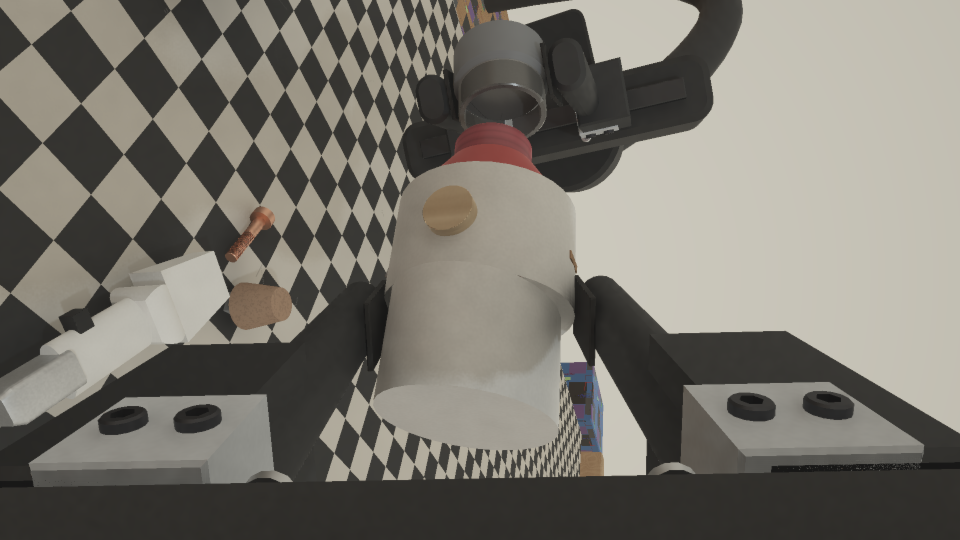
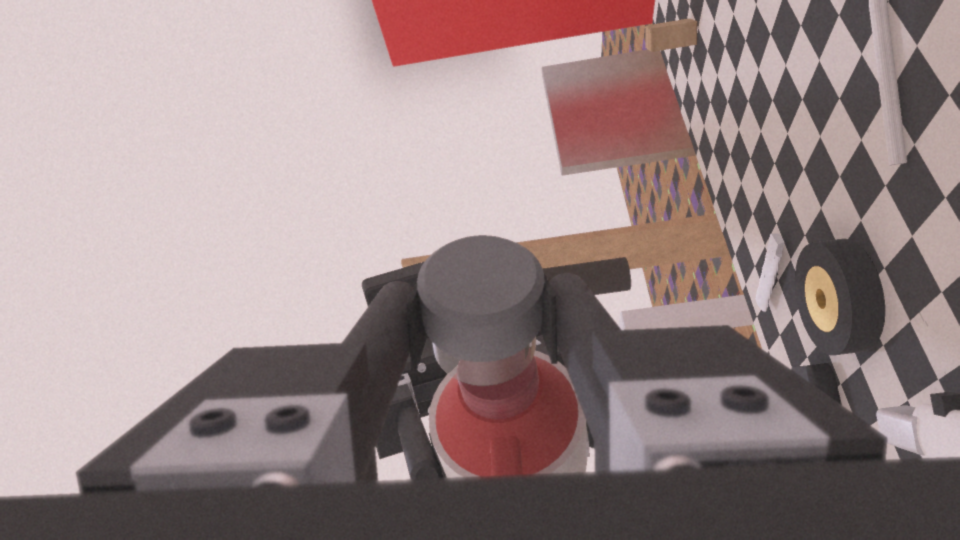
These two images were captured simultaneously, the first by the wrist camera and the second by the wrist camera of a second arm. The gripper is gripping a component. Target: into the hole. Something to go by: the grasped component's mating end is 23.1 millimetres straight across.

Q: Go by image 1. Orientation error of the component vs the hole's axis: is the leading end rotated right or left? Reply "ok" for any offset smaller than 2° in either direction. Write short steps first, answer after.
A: Leading end at (493, 147)
50 mm back along its center line: (479, 297)
If it were straight, that would be at (500, 297)
The difference has a component of 20.1 px left
At about 3.81 px/mm, that's 20.1 / 3.81 = 5.3 mm
Its back end leans asin(5.3 / 50) = 6° that way, so its leading end points right
Answer: Right
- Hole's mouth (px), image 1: (502, 116)
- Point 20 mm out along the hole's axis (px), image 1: (505, 168)
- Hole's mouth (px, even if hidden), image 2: (484, 343)
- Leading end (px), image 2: (496, 366)
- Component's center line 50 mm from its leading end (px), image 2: (514, 448)
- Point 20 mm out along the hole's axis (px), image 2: (487, 386)
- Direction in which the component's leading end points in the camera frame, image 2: [-0.15, -0.67, -0.73]
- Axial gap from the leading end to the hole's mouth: 12.8 mm
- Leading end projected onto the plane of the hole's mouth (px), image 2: (494, 338)
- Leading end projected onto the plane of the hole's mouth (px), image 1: (492, 115)
